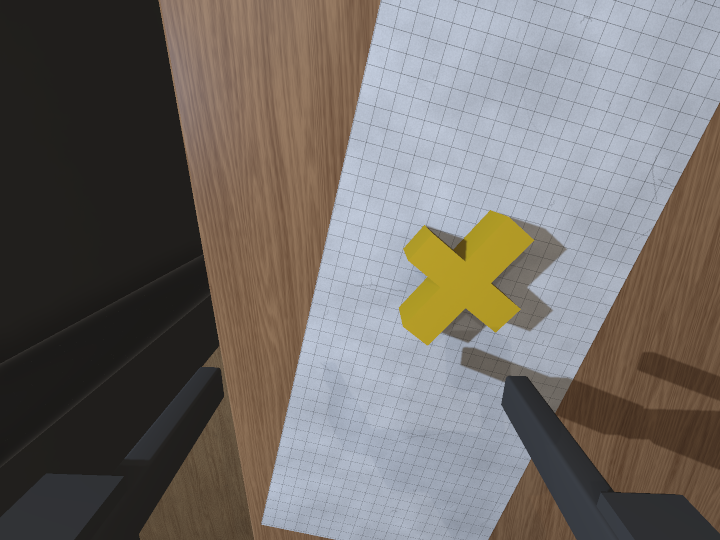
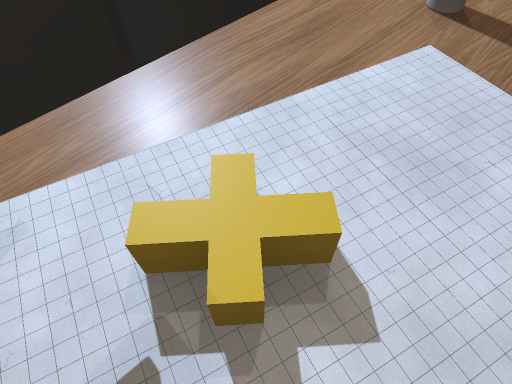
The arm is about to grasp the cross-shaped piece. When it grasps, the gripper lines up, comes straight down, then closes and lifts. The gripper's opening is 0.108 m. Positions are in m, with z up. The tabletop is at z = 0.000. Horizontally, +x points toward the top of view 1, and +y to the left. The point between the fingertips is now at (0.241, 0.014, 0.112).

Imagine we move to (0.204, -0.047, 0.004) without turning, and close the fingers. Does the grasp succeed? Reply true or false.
false

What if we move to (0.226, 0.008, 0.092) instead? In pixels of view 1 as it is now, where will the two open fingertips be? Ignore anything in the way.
(258, 383) and (494, 390)

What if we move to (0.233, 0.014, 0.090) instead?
(245, 367) and (481, 374)
